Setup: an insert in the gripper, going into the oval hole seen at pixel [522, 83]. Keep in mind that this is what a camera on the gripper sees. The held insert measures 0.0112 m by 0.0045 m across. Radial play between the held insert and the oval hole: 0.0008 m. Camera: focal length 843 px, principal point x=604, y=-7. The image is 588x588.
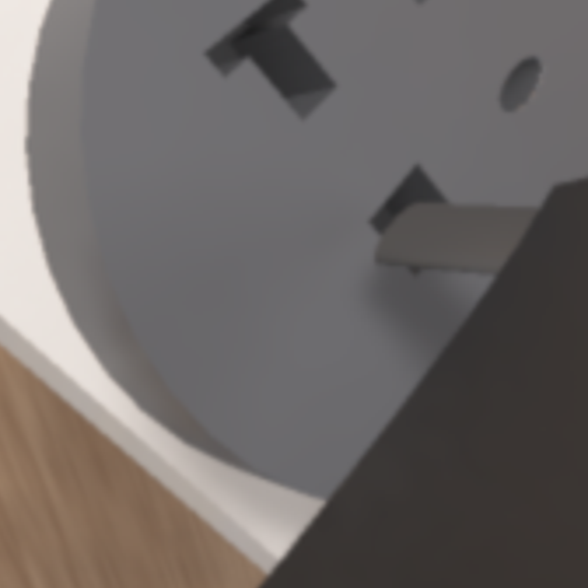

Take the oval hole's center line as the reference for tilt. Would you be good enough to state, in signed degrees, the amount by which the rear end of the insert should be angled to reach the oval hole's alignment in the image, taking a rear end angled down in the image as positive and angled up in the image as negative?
-4°
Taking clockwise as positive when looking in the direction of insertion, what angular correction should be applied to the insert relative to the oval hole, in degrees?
-8°
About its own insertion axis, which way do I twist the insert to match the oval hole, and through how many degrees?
Counterclockwise, through 8 degrees.
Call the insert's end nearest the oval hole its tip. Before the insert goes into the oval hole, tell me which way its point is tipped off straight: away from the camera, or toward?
Toward
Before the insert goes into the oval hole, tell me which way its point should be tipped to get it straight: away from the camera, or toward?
Away
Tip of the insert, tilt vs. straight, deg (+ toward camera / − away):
10°
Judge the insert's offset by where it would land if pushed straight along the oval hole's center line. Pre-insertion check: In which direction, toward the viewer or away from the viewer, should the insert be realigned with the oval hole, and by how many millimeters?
Away from the viewer, 32 mm
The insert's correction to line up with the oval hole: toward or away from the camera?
Away
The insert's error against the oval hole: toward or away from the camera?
Toward
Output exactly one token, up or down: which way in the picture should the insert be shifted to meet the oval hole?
up
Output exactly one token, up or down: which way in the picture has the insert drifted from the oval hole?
down
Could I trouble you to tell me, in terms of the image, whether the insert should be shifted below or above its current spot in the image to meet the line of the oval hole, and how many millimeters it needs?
Above, 20 mm
